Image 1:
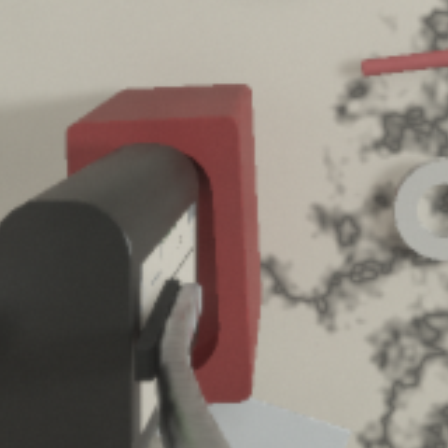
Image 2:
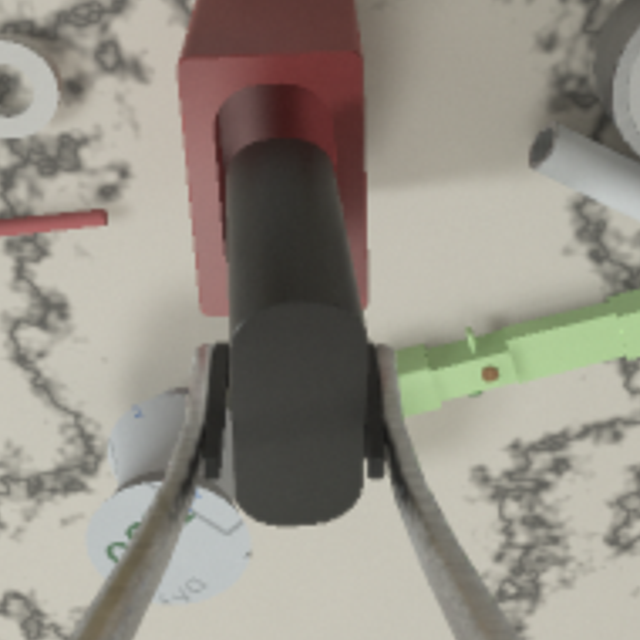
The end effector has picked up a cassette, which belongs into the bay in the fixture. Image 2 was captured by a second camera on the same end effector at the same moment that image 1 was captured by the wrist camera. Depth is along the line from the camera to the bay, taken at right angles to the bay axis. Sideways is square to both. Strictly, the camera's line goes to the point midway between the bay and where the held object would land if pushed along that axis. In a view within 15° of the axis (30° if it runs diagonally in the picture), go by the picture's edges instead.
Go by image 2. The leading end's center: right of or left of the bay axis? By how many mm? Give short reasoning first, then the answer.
Leading end at (280, 238), bay at (277, 192)
Gap along the axis ≈ 9.5 mm
Pushed straight in, it lands at (281, 212)
Its miss has a component of 4.8 px right
Scale that way ≈ 5.21 px/mm
Offset = 4.8 / 5.21 = 0.9 mm
Answer: Right, 0.9 mm
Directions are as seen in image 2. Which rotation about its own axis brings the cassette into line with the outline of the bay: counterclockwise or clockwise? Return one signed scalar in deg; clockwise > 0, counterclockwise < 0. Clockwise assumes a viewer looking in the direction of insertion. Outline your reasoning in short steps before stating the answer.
Across its leading end, its midline runs from (227, 240) to (333, 236)
Matched to the bay, that would run from (227, 242) to (333, 234)
So it's rolled about 3° clockwise
Answer: -3
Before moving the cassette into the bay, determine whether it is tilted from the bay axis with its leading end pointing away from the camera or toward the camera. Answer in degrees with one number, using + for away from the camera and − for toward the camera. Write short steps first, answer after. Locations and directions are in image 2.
If it were straight, the cassette would be seen about 32° from end-on
It's seen about 34° from end-on
Its tail end leans 34 - 32 = 2° away from the camera, so its leading end points toward the camera
Answer: -2
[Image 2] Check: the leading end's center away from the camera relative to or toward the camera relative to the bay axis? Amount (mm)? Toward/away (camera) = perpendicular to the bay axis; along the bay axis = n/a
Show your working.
Image 2: leading end at (280, 238), bay at (277, 192)
Image 1: leading end at (146, 257), bay at (158, 263)
Let g be the gap along the axis, d the offset away from image 2's camera, and s the offset to the right in image 2
s ≈ 0.9 mm
In image 2 it looks 8.5 mm out along the axis: 0.49 g + 0.87 d = 8.5
In image 1 it looks -0.2 mm out along the axis: 0.35 g - 0.86 d + 0.36 s = -0.2
Solving: g = 9.4 mm, d = 4.5 mm
Answer: Away, 4.5 mm
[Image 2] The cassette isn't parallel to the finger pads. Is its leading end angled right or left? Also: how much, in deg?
Left, 4 degrees
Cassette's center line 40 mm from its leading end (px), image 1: (76, 340)
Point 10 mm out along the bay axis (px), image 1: (150, 282)
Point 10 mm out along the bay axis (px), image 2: (276, 218)
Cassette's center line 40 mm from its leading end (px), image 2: (295, 387)
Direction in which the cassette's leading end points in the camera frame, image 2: [-0.07, -0.43, 0.90]
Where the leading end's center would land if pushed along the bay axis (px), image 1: (155, 241)
